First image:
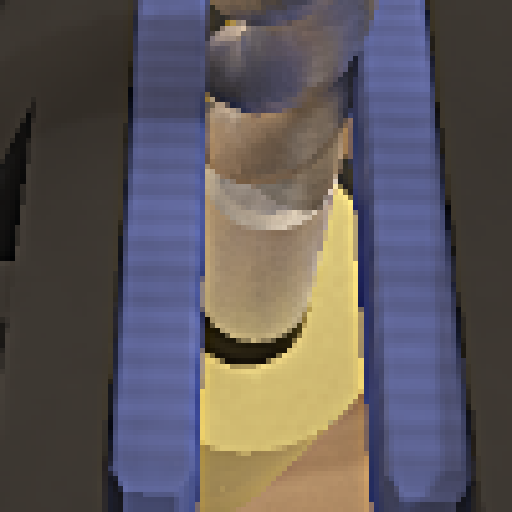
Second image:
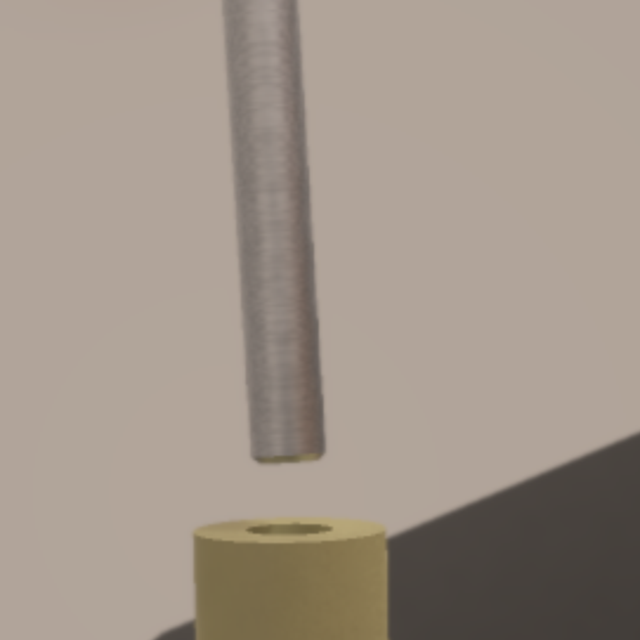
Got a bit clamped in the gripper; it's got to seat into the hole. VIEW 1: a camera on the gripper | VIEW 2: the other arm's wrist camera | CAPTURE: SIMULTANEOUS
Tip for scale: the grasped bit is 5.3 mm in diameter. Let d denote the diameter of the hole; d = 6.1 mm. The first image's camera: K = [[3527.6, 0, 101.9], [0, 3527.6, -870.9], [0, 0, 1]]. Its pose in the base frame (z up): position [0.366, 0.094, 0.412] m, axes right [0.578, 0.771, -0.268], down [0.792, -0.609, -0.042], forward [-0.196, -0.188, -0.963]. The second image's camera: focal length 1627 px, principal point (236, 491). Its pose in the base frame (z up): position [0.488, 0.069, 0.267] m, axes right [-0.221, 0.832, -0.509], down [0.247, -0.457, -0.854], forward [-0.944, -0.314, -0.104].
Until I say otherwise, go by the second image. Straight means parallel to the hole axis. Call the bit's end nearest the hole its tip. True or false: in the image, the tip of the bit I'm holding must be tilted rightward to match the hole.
False
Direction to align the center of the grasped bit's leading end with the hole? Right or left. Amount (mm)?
0.1 mm left
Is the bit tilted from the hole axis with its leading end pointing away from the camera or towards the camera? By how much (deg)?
3 degrees towards
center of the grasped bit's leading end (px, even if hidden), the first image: (254, 282)
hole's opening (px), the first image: (244, 297)
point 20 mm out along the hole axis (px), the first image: (284, 231)
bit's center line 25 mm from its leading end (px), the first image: (265, 189)
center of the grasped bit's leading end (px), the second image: (289, 461)
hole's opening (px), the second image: (289, 529)
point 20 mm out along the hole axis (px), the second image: (283, 239)
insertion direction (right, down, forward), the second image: [0.02, 0.99, 0.11]
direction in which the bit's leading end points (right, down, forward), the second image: [0.06, 1.00, 0.05]
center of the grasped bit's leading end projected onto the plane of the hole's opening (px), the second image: (290, 529)
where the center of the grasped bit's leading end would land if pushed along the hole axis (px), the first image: (245, 296)
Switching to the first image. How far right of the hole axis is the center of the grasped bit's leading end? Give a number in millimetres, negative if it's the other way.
+0.1
